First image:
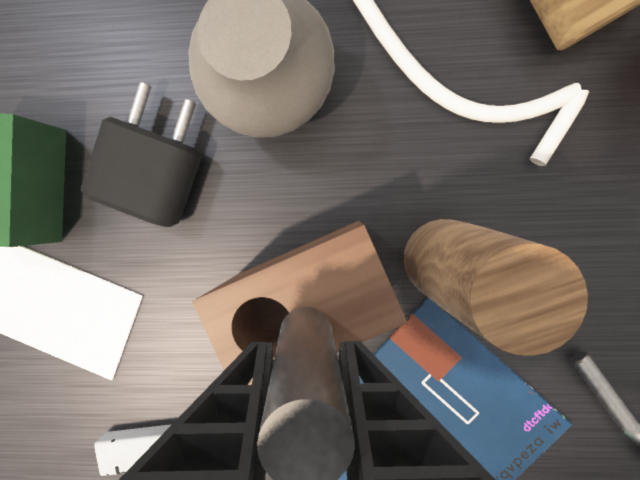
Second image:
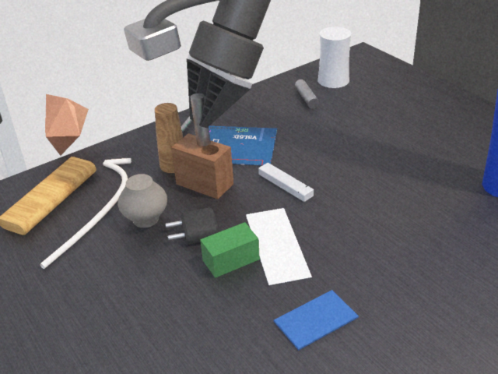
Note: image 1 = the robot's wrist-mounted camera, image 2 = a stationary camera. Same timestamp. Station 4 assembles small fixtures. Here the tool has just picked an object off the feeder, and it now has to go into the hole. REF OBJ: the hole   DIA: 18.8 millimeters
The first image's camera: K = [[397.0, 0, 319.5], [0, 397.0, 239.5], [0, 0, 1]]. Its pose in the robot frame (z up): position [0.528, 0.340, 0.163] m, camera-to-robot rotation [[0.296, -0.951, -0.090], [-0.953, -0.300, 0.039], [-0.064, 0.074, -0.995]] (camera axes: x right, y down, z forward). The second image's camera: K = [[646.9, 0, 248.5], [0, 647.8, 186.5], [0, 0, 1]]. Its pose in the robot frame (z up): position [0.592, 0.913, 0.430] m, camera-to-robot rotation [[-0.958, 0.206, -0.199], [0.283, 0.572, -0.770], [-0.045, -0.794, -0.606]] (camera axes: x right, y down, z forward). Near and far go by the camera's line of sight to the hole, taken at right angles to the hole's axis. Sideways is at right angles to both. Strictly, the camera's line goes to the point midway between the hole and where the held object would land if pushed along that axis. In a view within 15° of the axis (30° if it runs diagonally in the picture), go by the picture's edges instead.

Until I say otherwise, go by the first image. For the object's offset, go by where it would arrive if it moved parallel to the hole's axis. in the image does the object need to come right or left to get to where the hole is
left

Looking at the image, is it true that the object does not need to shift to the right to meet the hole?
Yes

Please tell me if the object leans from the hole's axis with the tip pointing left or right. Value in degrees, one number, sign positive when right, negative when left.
-6
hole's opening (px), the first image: (262, 328)
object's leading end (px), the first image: (306, 332)
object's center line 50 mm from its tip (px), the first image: (306, 430)
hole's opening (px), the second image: (210, 149)
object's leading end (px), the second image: (203, 142)
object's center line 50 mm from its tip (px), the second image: (198, 99)
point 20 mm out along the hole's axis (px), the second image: (208, 133)
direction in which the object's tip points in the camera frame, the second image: [0.08, 0.85, 0.53]
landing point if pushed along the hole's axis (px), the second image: (204, 144)
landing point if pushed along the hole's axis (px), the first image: (306, 330)

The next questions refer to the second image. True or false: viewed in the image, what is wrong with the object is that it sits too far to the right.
False

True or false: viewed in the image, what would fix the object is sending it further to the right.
True
